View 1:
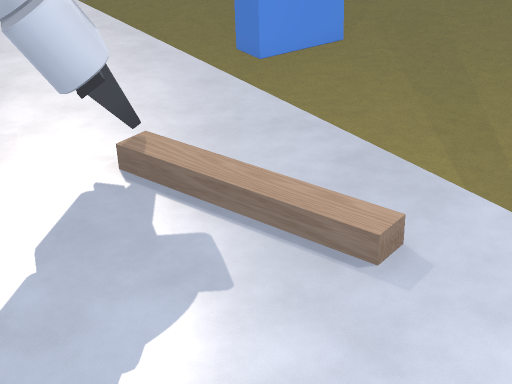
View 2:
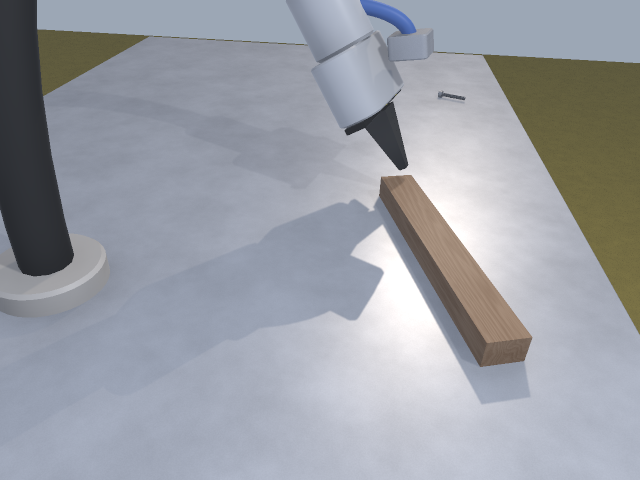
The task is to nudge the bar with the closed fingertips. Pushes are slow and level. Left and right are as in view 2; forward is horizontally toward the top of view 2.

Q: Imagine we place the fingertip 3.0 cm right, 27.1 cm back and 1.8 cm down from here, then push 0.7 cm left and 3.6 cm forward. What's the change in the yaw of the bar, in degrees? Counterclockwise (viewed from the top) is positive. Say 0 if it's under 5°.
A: 0
